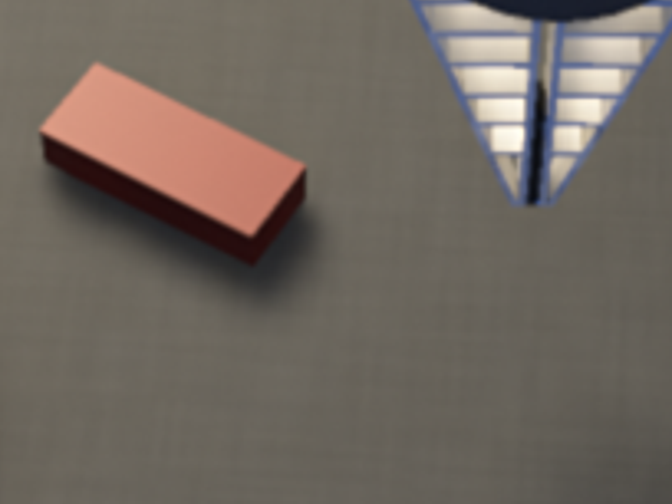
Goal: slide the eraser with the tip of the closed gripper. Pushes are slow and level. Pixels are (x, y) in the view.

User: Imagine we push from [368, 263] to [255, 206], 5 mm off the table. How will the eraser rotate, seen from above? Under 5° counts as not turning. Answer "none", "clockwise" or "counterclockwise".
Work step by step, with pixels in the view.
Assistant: In the view, it goes mostly left.
The center of mass is at [173, 163].
The push's line passes through the center of mass.
Pushing left, through the center of mass, slides it with almost no turn.
Answer: none
